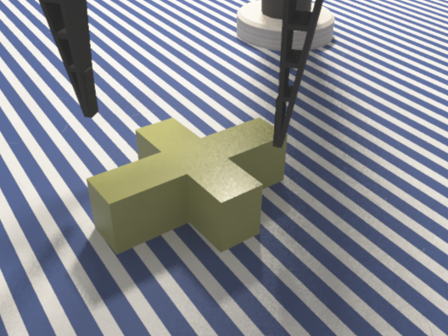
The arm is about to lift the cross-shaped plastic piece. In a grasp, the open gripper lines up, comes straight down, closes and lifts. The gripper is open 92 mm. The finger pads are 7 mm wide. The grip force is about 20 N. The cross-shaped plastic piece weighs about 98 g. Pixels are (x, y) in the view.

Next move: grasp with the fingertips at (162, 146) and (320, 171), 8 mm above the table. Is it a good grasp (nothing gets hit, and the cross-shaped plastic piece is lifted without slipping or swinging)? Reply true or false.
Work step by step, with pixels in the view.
Way in: clear.
The fingers overlap it by 21 mm from their tips.
They meet a corner or a slope.
That's too steep for friction to hold.
Answer: false
